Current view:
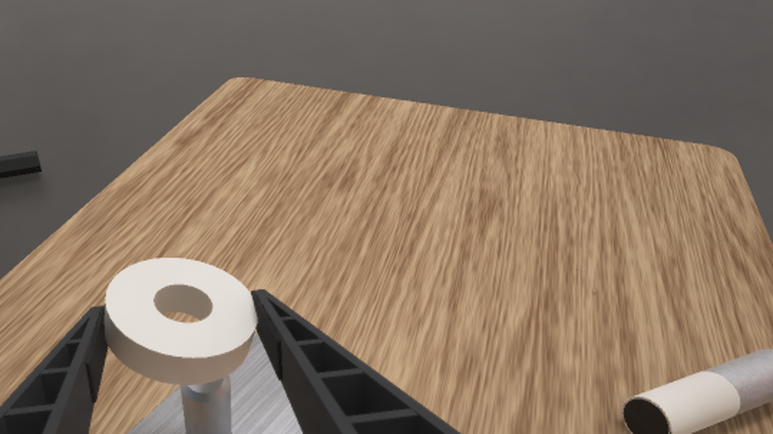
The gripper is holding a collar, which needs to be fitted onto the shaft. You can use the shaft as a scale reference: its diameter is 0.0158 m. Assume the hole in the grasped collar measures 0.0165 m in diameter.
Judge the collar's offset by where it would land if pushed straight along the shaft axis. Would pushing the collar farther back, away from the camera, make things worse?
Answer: Yes
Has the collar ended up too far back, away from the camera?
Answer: Yes
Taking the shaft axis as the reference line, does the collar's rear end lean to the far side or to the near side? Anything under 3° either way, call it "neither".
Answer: neither
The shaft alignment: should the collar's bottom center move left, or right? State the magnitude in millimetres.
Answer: Right, 6.5 mm
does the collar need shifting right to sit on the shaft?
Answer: yes
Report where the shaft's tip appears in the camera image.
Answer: [204, 378]
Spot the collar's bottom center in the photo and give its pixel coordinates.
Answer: [178, 330]
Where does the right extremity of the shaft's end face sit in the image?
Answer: [223, 376]
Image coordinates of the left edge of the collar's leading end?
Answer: [103, 326]
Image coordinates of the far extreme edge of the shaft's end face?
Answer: [203, 364]
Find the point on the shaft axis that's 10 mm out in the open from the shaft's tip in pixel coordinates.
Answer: [203, 356]
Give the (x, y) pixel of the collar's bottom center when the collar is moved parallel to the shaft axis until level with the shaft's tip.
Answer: [183, 374]
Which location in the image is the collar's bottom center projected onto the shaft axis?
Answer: [201, 335]
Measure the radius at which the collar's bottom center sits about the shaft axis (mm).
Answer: 7.0 mm
